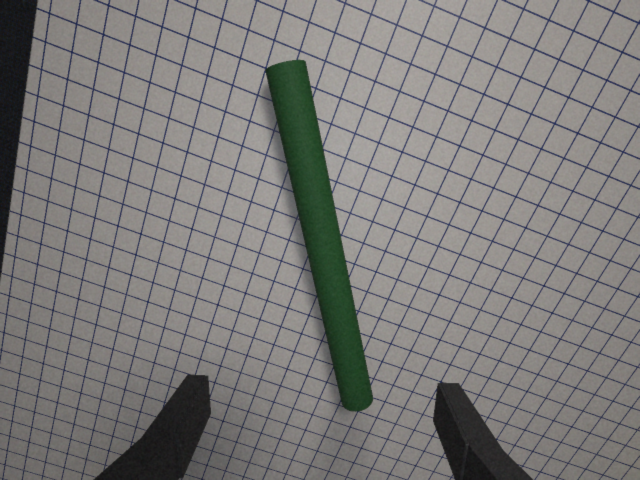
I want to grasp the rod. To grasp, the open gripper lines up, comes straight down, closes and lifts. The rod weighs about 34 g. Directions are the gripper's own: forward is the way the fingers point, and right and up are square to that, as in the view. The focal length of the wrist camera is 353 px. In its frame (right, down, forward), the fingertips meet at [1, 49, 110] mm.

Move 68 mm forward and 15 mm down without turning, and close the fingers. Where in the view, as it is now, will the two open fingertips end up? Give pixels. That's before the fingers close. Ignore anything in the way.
[255, 326] and [392, 330]

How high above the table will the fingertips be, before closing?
7 mm

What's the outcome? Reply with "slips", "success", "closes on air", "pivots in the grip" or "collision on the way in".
success

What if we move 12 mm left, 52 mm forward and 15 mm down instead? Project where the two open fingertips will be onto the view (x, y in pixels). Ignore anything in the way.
[221, 343] and [372, 347]

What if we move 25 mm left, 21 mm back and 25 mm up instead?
[68, 363] and [364, 372]

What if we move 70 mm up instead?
[192, 166] and [464, 172]

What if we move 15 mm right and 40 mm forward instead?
[276, 330] and [443, 335]

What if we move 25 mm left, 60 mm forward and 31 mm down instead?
[203, 362] and [343, 366]

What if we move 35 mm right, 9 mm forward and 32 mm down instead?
[321, 454] and [518, 461]
